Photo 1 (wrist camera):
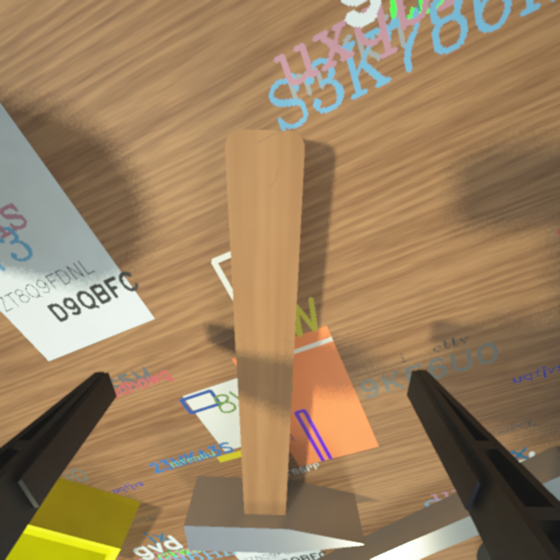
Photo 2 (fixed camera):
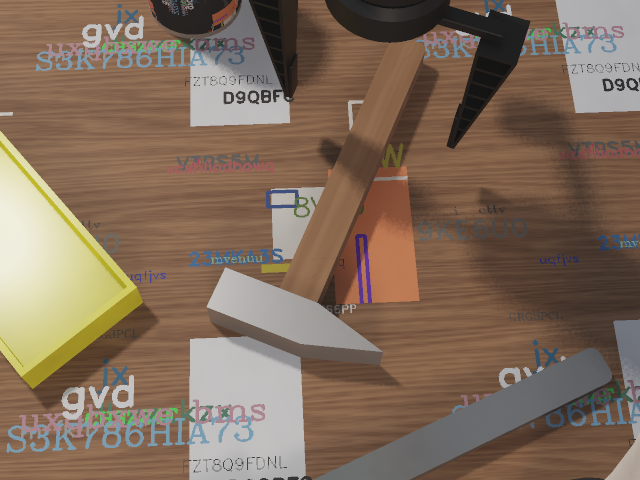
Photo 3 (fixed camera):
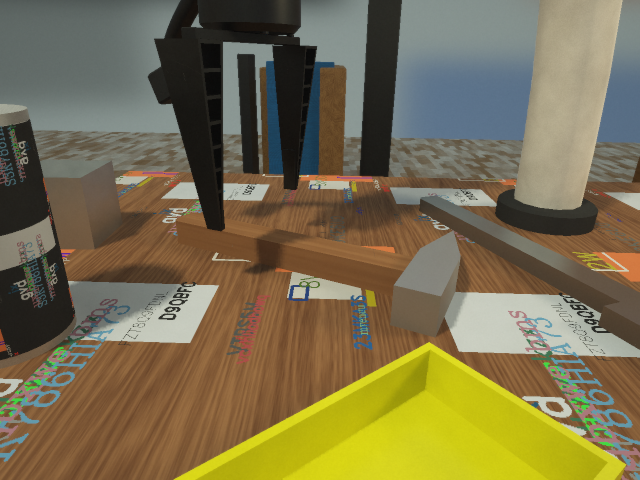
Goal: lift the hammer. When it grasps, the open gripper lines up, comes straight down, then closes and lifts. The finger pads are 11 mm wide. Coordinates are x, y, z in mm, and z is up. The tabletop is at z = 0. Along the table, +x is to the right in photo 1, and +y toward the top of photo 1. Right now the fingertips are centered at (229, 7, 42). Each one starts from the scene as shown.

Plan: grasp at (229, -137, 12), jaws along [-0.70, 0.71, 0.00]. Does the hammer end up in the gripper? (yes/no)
yes

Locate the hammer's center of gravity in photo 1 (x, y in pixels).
(260, 501)

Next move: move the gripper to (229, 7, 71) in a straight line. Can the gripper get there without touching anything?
Yes

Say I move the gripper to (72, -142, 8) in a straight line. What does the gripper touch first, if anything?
The tray

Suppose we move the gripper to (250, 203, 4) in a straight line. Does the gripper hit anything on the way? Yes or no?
Yes

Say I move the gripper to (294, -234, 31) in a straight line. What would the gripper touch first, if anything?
Nothing

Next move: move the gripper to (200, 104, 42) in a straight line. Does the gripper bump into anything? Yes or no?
No
